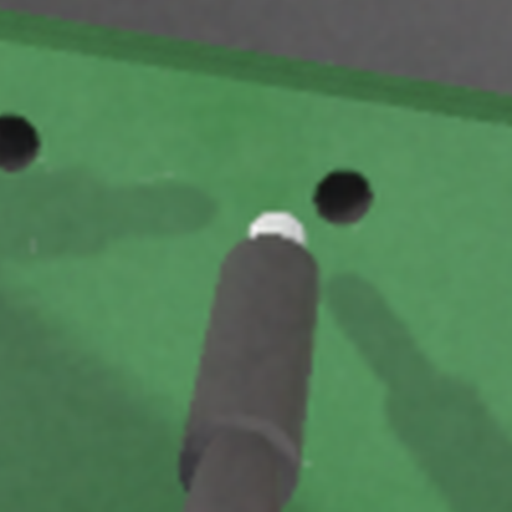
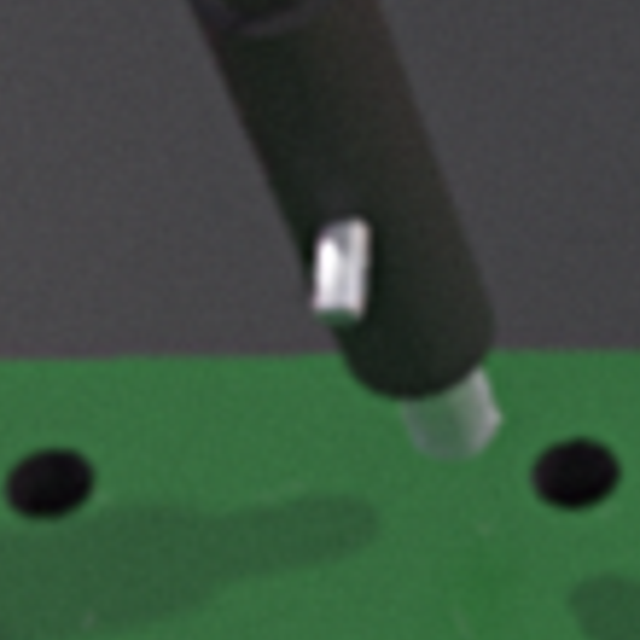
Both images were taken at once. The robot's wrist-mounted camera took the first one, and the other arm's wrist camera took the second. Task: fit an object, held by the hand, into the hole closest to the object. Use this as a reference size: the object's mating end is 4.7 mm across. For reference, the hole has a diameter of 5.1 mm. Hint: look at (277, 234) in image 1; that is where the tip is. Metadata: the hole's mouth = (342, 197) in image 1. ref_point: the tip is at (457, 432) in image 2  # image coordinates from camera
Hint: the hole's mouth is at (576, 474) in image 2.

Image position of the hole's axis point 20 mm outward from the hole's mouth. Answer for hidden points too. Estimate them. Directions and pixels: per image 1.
(361, 275)
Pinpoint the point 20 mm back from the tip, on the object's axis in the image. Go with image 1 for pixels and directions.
(260, 333)
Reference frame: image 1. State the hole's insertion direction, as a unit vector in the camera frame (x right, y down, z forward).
[0.01, -0.43, 0.90]
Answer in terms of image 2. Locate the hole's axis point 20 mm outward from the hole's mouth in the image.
(542, 253)
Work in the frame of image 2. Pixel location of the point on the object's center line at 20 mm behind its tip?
(375, 226)
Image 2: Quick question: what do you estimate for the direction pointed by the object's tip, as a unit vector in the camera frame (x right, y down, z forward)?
[0.03, 0.56, 0.83]
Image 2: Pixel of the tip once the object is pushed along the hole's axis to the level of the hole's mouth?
(471, 505)
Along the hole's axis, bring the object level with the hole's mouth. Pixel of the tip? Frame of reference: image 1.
(273, 208)
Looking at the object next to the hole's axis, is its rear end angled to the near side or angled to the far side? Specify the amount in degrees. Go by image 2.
near side, 3.4 deg
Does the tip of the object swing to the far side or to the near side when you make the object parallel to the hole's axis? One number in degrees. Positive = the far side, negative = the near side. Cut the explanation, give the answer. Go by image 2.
-3.4
